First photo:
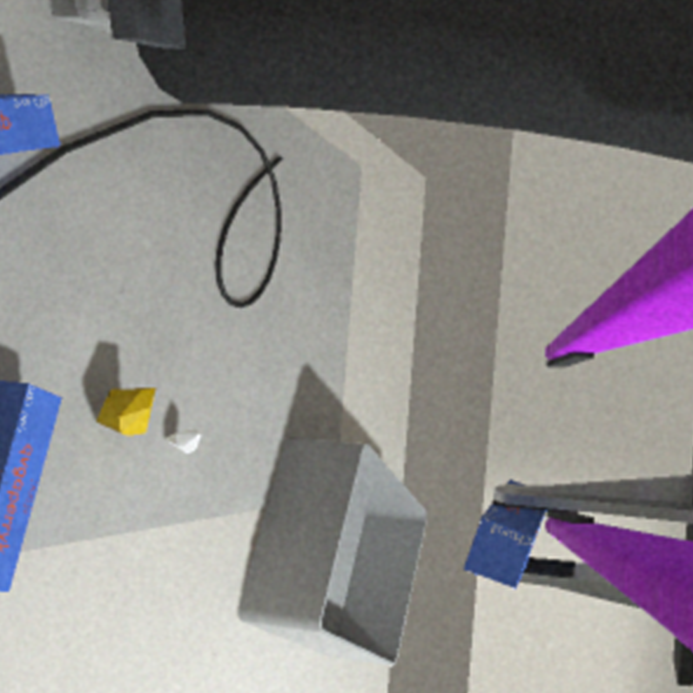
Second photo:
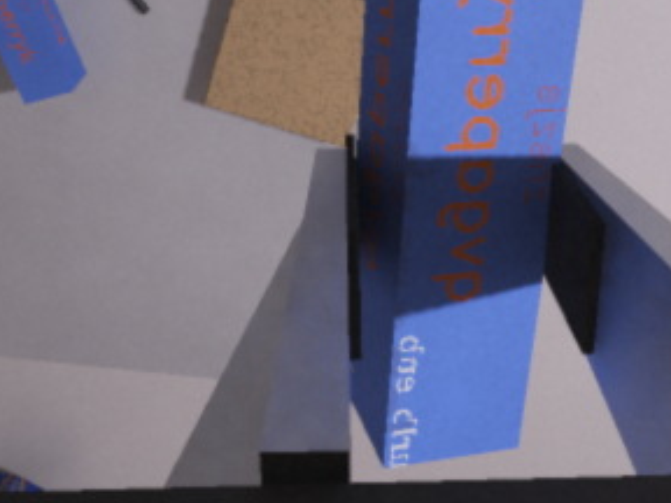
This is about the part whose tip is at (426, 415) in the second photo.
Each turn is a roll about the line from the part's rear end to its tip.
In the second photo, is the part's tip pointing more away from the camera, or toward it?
away

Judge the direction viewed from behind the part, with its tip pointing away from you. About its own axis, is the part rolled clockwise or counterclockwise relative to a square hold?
counterclockwise

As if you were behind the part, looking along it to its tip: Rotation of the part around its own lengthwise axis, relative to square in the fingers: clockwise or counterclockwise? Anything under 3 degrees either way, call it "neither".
counterclockwise

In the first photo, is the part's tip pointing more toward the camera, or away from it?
toward
